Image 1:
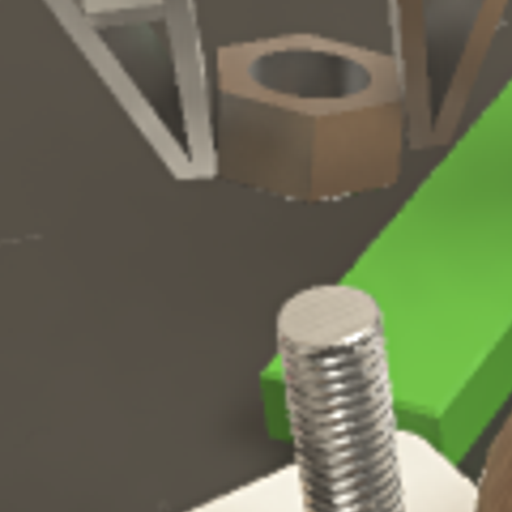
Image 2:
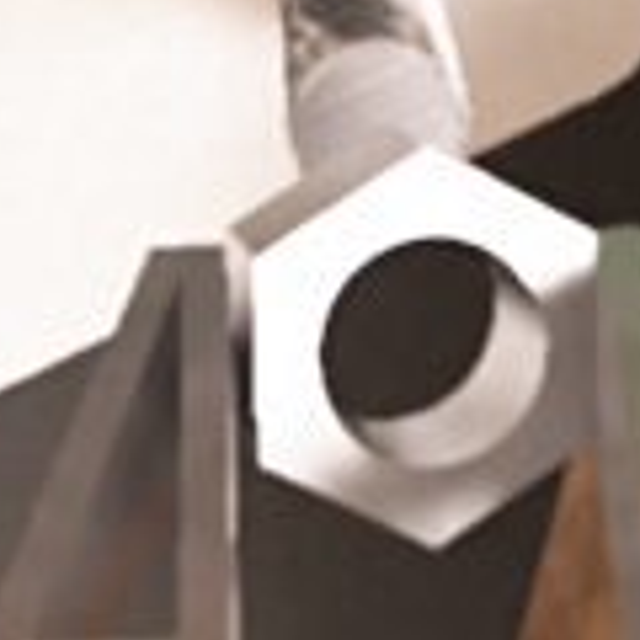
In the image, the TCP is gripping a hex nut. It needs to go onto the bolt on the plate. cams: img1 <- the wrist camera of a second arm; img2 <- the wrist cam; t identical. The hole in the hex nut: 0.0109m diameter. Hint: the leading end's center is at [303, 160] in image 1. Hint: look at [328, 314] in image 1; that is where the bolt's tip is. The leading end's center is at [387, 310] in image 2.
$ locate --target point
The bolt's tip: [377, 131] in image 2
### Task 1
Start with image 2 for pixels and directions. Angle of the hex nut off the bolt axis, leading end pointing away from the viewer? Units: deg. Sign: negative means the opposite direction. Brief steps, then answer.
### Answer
Leading end at [387, 310]
10 mm back along its center line: [439, 357]
If it were straight, that would be at [398, 389]
The difference has a component of 23.5 px toward the viewer
At about 20.78 px/mm, that's 23.5 / 20.78 = 1.1 mm
Its tail end leans asin(1.1 / 10) = 6° that way, so its leading end points away from the viewer
So: 6

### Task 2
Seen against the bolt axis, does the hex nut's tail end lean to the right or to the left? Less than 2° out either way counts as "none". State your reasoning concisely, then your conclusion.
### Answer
Leading end at [387, 310]
10 mm back along its center line: [439, 357]
If it were straight, that would be at [398, 389]
The difference has a component of 45.7 px to the right
At about 22.2 px/mm, that's 45.7 / 22.2 = 2.1 mm
Its tail end leans asin(2.1 / 10) = 12° that way, so its leading end points to the left
So: right

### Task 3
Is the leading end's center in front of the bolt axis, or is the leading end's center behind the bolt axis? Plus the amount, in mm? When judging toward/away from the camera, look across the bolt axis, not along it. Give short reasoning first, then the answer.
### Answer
Image 2: leading end at [387, 310], bolt at [377, 131]
Image 1: leading end at [303, 160], bolt at [328, 314]
Let g be the gap along the axis, d the offset away from image 2's camera, and s the offset to the right in image 2
s ≈ -0.7 mm
In image 2 it looks 8.6 mm out along the axis: 0.3 g + 0.95 d + 0.01 s = 8.6
In image 1 it looks 13.9 mm out along the axis: 0.81 g - 0.58 d + 0.07 s = 13.9
Solving: g = 19.3 mm, d = 3.0 mm
So: 3.0 mm behind

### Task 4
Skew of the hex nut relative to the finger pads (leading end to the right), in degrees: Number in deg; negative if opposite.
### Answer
-11

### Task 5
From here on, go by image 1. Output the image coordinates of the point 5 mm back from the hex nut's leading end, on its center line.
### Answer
[307, 109]

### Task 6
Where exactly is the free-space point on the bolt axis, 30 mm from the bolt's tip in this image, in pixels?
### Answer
[291, 41]

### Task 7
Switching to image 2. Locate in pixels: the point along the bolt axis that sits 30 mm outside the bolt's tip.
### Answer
[406, 331]

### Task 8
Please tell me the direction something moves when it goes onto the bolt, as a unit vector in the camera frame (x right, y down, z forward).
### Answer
[-0.04, -0.24, 0.97]

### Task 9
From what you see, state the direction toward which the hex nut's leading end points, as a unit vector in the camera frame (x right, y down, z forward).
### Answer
[-0.23, -0.10, 0.97]

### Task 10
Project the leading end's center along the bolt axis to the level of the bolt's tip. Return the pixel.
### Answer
[371, 185]

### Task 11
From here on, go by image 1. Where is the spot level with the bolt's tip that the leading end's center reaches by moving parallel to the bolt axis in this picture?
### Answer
[326, 333]
